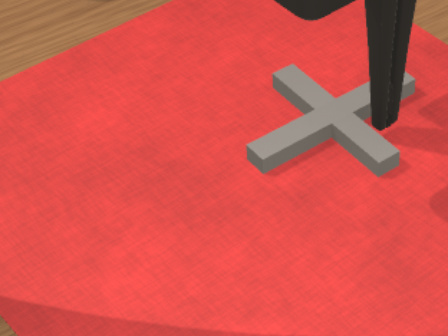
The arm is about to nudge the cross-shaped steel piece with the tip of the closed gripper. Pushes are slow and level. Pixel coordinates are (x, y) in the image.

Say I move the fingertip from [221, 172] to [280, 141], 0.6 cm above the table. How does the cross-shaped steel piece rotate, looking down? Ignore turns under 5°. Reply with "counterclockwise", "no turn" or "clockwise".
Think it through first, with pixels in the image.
In the image, it goes mostly right.
The center of mass is at [333, 117].
The push's line passes through the center of mass.
Pushing right, through the center of mass, slides it with almost no turn.
Answer: no turn
